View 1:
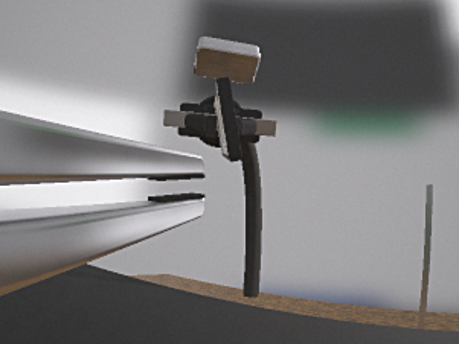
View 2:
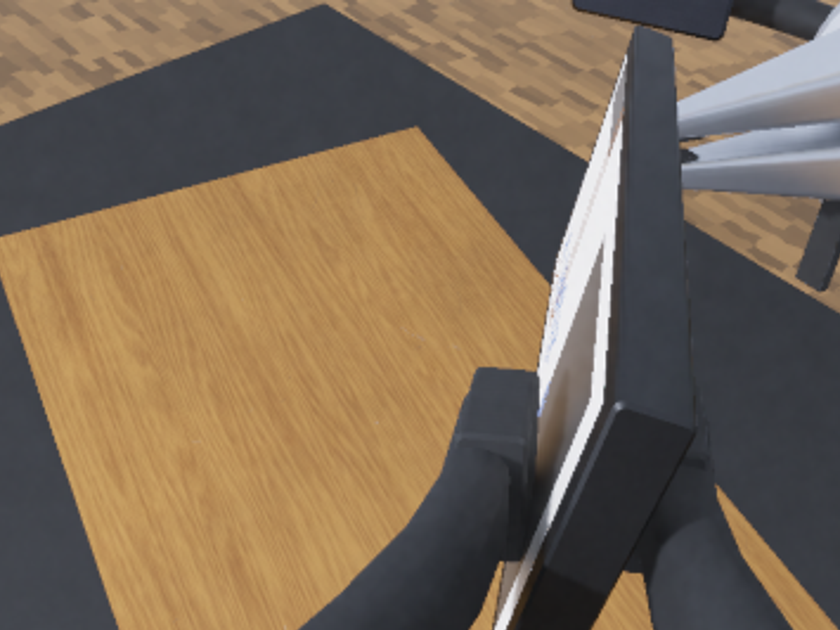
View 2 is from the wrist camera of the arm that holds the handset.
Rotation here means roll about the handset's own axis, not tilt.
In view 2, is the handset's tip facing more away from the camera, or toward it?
Away

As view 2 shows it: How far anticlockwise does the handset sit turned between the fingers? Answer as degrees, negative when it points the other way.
-15
